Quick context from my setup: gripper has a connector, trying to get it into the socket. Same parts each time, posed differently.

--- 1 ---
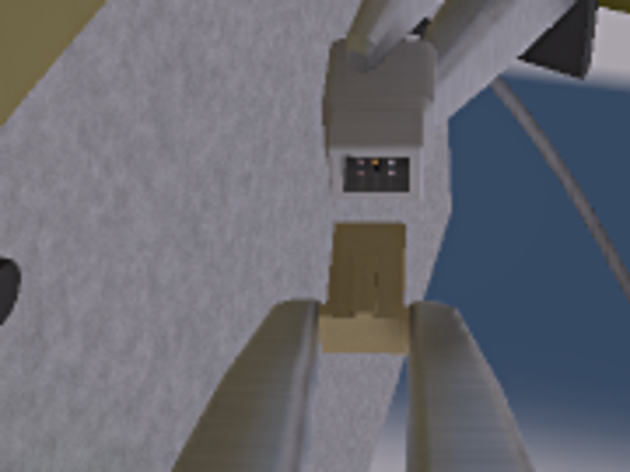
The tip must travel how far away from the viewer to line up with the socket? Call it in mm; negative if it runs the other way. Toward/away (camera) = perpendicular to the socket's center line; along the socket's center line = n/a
0.0
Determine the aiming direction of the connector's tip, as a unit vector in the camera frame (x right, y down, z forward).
[0.01, -0.70, 0.71]

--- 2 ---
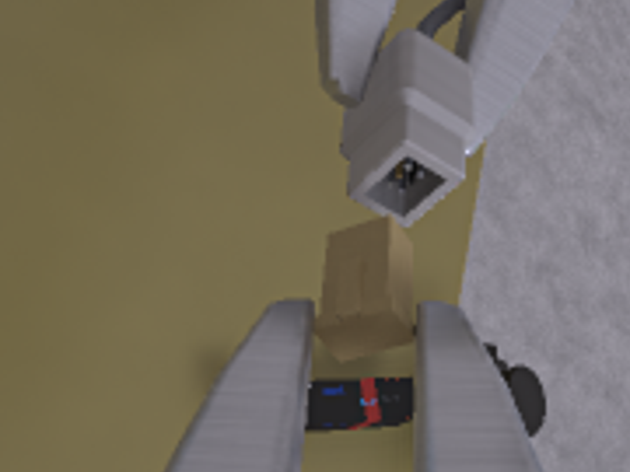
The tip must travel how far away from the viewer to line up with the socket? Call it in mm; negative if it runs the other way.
-3.3
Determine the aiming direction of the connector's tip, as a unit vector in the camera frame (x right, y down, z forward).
[0.01, -0.70, 0.71]

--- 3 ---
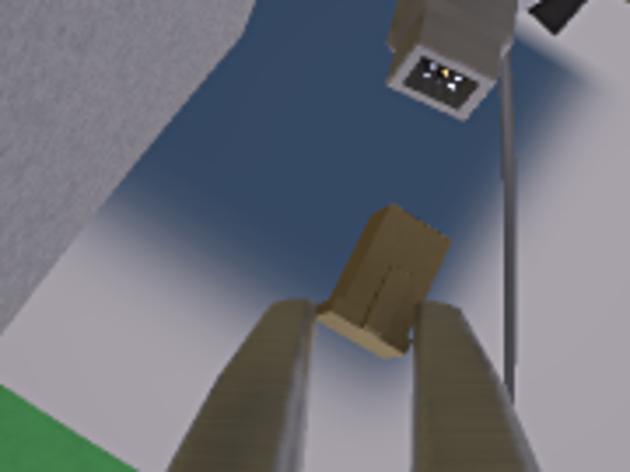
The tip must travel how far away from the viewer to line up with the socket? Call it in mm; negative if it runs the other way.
-0.1
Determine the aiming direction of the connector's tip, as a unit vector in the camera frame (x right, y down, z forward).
[0.40, -0.82, 0.40]
